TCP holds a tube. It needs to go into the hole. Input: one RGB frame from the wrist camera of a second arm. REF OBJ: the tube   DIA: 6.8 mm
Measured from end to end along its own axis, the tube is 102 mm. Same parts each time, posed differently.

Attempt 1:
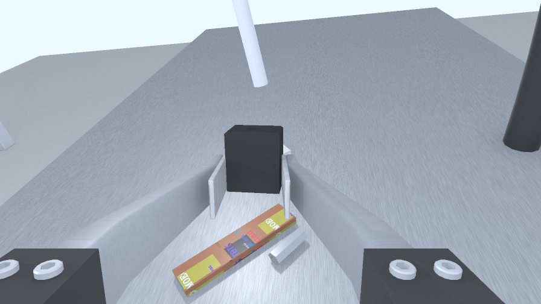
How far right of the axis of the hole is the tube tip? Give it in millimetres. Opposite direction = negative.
3.3
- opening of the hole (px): (254, 128)

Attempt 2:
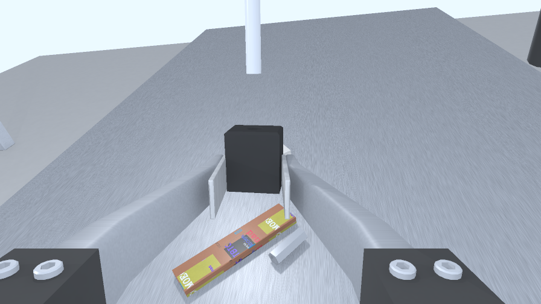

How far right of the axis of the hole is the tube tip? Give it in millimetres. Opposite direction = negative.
0.0
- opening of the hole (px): (254, 128)

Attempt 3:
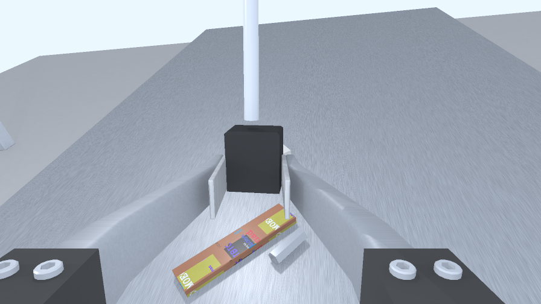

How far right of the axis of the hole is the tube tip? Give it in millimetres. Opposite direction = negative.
-1.5
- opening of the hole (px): (254, 128)

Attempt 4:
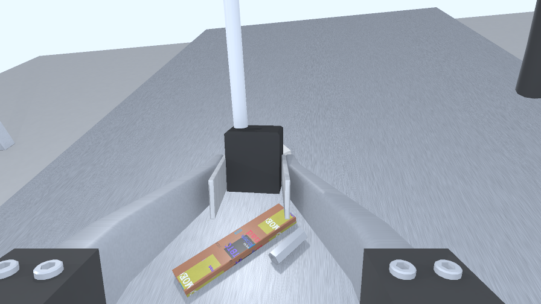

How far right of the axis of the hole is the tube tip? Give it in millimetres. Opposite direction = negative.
-6.7
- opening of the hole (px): (254, 128)

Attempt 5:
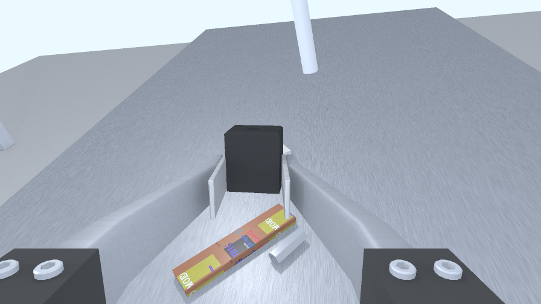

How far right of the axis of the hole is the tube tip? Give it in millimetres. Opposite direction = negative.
26.1
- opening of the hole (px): (254, 128)

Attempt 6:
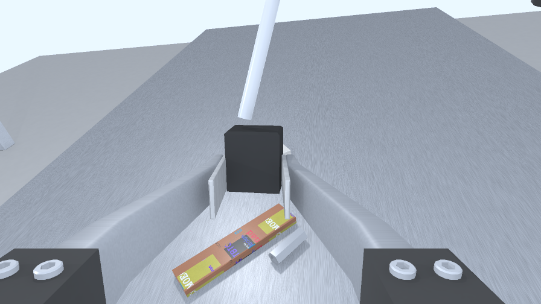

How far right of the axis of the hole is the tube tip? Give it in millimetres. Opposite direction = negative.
-5.0
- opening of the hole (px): (254, 128)

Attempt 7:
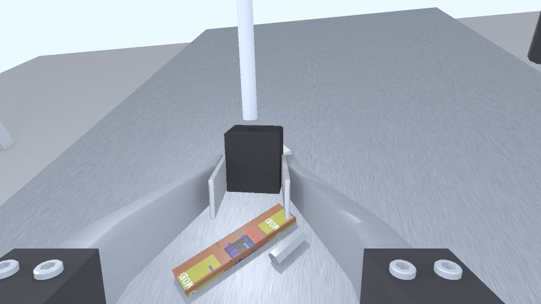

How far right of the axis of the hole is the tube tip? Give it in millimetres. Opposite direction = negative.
-2.1
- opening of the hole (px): (254, 128)

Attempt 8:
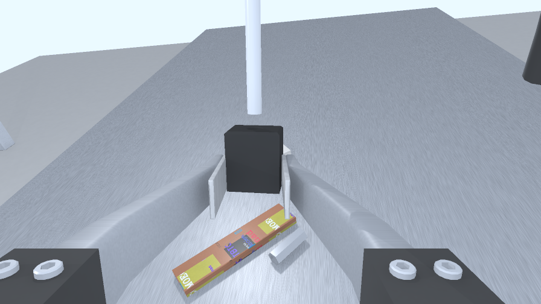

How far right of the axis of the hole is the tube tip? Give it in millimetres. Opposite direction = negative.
0.0
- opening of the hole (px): (254, 128)
